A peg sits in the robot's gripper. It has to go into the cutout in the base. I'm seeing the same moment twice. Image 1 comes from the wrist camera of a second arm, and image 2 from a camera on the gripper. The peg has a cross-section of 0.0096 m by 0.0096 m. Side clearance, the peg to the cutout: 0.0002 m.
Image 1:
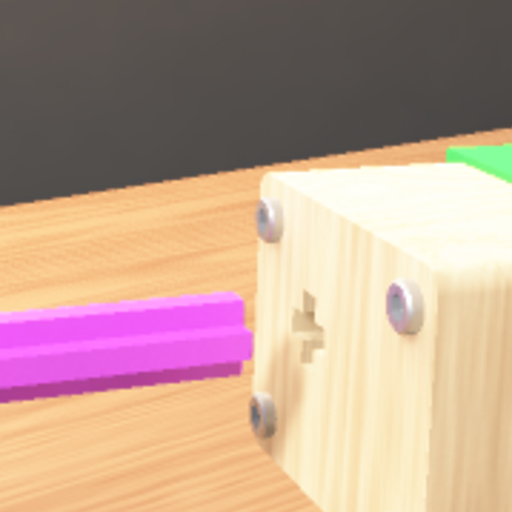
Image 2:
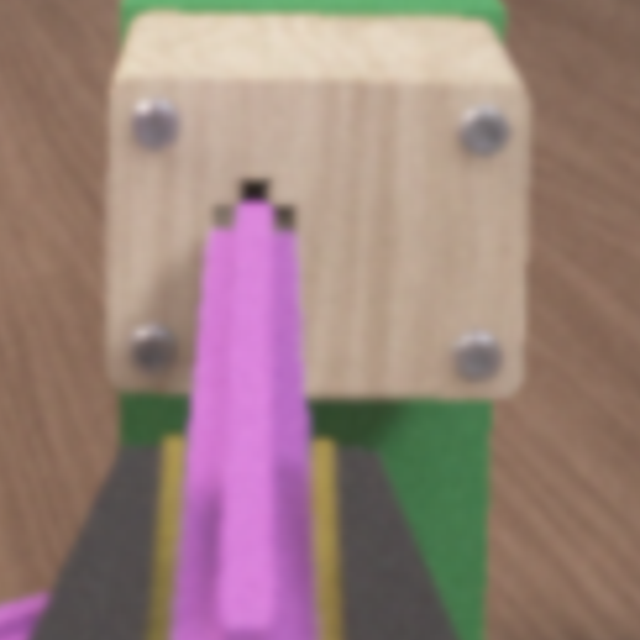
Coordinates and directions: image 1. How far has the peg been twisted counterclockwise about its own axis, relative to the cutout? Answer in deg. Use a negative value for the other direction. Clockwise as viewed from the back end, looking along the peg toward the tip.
0
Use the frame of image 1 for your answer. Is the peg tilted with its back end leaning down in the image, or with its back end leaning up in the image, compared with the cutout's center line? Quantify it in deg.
0°
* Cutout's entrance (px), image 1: [308, 331]
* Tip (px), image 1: [240, 333]
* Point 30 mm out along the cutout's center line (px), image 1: [73, 356]
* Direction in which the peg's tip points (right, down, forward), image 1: [0.91, -0.05, 0.41]
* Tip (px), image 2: [252, 245]
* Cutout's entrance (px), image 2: [254, 220]
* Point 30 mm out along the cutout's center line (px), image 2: [253, 335]
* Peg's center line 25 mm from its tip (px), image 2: [250, 348]
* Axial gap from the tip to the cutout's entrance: 9 mm
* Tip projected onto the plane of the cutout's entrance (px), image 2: [253, 215]
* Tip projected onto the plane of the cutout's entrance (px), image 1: [307, 326]
